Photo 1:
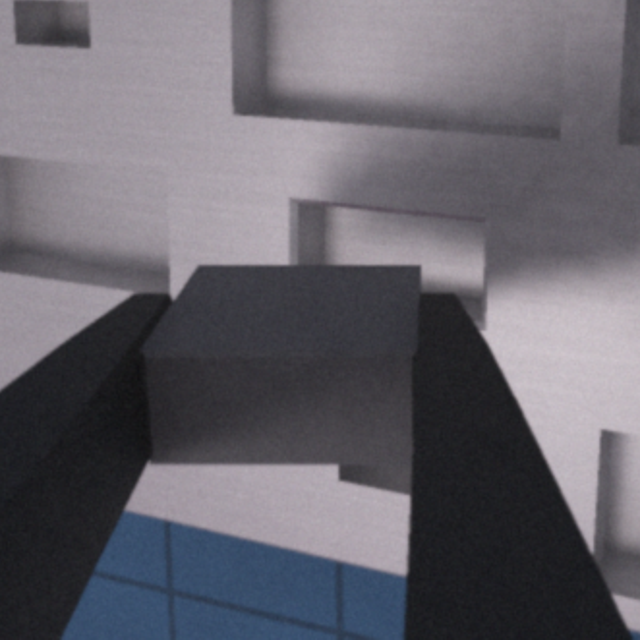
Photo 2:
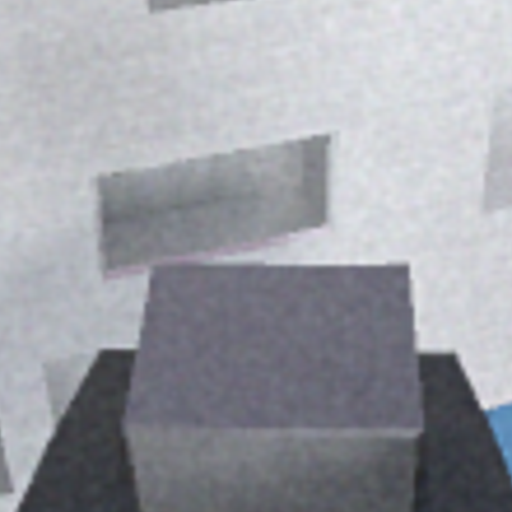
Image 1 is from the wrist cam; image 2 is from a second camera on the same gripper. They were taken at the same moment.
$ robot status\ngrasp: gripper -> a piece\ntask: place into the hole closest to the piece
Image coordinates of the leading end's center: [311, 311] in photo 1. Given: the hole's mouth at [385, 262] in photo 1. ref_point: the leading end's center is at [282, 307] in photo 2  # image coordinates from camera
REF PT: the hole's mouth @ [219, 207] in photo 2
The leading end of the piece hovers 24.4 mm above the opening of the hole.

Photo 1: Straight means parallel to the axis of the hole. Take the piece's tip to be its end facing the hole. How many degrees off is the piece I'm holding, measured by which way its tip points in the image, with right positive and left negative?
-20°
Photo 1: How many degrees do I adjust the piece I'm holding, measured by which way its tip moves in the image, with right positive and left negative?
20°
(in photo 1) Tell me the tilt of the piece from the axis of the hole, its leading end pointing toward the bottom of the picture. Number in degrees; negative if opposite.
-4
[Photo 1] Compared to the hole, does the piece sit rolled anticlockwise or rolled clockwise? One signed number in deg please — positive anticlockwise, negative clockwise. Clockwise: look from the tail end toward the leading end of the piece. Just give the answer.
1
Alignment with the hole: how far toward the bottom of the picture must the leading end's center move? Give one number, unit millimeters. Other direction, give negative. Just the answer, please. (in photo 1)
-1.2
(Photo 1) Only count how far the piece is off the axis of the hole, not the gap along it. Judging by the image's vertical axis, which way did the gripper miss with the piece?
Down
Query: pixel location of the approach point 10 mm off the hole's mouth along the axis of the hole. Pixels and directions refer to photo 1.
[361, 278]
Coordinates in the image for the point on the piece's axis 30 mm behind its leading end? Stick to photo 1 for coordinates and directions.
[281, 408]
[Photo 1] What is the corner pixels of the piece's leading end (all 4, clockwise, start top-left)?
[204, 267], [416, 267], [416, 354], [209, 354]
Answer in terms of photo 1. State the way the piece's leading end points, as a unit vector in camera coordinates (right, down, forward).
[0.00, -0.25, 0.97]
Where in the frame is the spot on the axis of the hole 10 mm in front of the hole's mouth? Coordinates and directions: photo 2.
[238, 249]
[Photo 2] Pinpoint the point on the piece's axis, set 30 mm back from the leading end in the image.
[274, 476]
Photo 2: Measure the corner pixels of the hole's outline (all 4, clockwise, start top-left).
[98, 182], [332, 138], [329, 229], [108, 275]
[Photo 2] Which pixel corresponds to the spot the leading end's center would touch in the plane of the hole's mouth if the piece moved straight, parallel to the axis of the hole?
[229, 198]
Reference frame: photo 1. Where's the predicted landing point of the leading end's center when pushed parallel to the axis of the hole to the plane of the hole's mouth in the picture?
[376, 268]
